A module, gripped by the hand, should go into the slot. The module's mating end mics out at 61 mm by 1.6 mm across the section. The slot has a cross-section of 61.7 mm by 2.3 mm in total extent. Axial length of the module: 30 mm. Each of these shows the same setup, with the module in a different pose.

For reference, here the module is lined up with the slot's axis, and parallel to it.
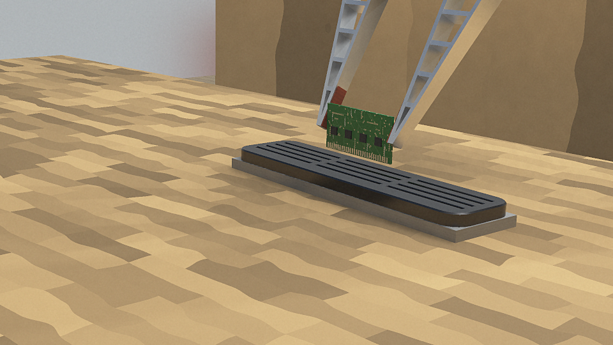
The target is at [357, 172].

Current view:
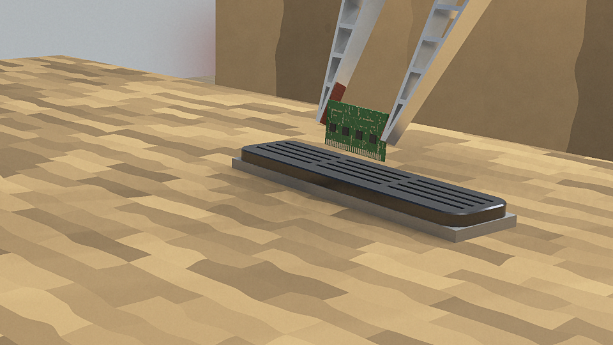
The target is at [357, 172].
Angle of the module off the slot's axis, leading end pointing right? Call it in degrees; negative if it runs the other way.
-2.1
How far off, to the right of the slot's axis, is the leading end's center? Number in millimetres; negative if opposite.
-2.8
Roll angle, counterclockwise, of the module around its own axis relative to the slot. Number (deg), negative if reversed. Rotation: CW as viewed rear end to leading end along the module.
-4.5
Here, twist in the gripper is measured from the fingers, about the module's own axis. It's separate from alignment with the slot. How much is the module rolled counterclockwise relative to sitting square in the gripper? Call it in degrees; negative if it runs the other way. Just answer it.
0.0
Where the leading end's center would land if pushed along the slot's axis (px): [352, 172]

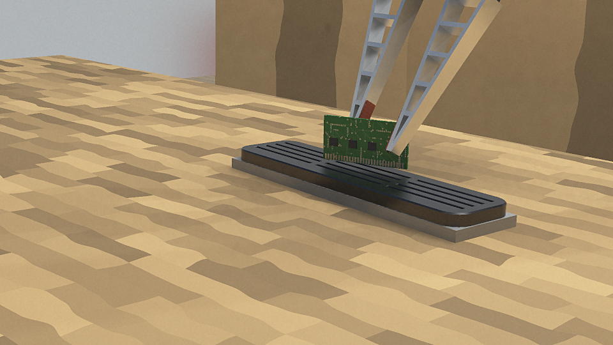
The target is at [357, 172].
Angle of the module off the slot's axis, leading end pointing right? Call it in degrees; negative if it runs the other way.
0.5
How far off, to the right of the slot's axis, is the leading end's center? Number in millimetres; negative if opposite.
4.7
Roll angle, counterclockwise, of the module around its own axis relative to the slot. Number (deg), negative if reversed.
22.8
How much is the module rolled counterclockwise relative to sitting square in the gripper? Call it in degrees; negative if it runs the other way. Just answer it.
22.9
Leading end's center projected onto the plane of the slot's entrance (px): [364, 167]

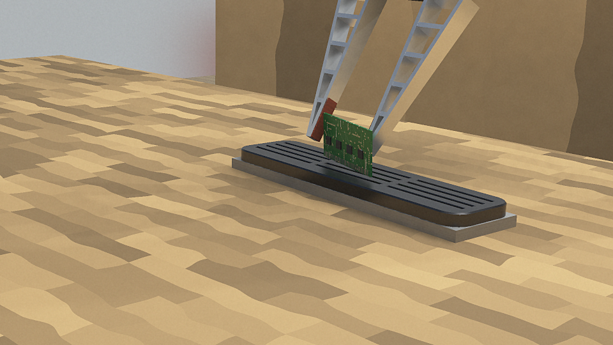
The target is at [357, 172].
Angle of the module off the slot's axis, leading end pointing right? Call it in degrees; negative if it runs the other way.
2.2
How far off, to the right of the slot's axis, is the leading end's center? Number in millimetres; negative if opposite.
-6.8
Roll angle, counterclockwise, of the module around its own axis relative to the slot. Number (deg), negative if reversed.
-12.3
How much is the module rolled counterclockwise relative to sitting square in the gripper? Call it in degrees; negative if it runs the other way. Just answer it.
-12.3
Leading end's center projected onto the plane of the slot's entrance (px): [346, 170]

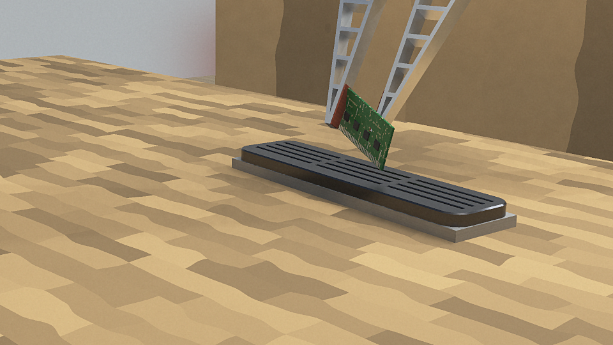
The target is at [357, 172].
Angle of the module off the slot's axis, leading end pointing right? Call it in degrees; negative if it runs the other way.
-11.4
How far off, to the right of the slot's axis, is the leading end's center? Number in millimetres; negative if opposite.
0.9
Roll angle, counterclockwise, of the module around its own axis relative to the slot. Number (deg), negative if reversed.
-12.7
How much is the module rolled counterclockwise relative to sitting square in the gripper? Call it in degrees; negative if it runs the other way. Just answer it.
-25.6
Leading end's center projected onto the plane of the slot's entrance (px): [358, 168]

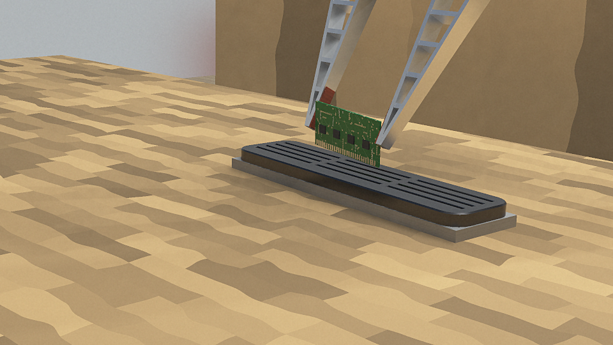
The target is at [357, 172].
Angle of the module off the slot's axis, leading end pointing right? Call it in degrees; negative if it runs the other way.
0.6
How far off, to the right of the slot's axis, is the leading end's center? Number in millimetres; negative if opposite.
-7.6
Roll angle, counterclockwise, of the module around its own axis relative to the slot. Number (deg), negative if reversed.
0.0
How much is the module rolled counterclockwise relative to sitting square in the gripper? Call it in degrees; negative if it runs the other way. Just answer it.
-0.2
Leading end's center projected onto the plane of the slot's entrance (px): [345, 171]

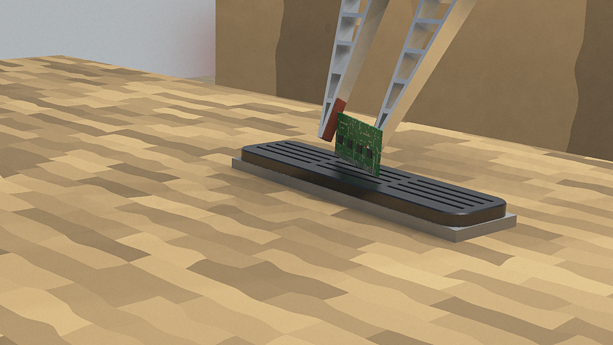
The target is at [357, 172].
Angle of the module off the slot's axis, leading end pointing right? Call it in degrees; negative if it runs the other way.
-1.9
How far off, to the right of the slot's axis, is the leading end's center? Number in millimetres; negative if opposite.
-1.0
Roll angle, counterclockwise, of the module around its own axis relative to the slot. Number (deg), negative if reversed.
-15.4
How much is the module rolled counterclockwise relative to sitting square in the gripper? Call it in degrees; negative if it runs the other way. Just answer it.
-15.3
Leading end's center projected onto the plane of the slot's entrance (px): [355, 169]

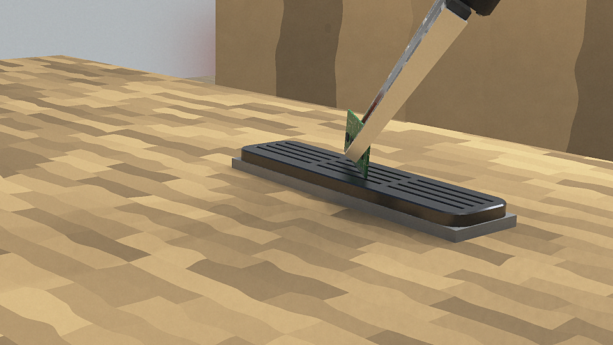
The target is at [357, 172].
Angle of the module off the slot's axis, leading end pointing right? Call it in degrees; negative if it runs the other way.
-3.0
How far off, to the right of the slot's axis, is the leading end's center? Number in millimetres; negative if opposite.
-1.6
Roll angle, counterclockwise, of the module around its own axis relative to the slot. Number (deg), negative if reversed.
-29.4
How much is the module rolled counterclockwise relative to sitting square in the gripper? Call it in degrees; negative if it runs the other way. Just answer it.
17.7
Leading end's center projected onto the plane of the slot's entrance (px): [354, 168]
